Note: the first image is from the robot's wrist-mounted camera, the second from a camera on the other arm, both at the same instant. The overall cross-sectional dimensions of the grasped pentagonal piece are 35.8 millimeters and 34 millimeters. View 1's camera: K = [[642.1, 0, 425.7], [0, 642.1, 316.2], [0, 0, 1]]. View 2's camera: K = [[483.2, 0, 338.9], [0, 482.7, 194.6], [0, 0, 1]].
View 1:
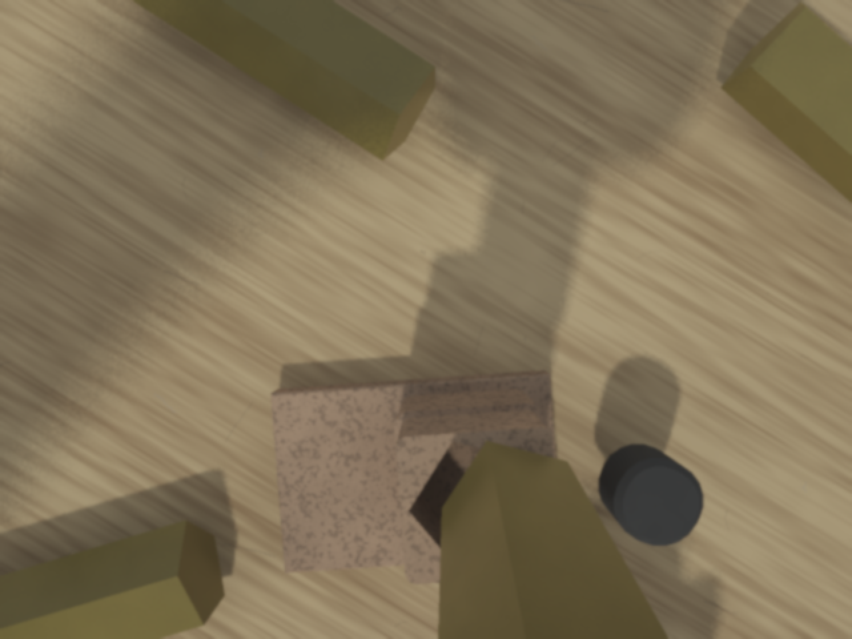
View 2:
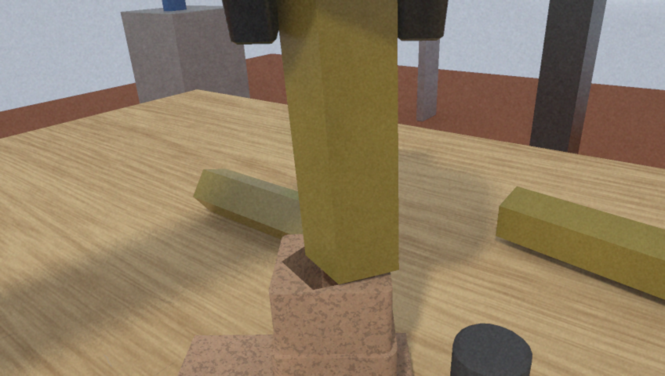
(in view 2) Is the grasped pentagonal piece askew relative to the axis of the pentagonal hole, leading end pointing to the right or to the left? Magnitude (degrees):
2 degrees right

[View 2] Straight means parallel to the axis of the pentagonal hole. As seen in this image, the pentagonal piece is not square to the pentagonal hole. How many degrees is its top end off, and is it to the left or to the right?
2 degrees, to the left

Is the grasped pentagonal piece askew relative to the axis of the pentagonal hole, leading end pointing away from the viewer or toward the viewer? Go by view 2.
away

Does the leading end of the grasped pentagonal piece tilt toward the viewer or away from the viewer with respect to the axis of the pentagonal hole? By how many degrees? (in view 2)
3 degrees away

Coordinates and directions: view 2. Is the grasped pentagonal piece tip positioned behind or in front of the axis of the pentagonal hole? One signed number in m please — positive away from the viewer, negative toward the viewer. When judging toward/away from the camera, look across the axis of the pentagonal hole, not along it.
0.000

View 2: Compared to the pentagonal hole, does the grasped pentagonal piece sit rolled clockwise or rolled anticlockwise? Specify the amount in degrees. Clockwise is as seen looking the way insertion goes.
0 degrees

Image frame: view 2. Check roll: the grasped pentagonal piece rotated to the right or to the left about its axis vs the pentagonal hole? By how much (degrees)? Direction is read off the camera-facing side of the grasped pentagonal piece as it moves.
0 degrees
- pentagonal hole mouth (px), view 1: [478, 506]
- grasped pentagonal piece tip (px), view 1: [512, 504]
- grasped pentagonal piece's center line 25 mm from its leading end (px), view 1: [522, 546]
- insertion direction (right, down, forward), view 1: [0.01, -0.03, 1.00]
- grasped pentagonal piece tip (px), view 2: [355, 253]
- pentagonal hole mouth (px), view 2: [332, 260]
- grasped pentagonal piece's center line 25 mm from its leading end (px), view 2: [352, 194]
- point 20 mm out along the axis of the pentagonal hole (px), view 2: [329, 213]
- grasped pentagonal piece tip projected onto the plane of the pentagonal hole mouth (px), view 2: [355, 259]
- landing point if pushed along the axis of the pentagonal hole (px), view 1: [511, 501]
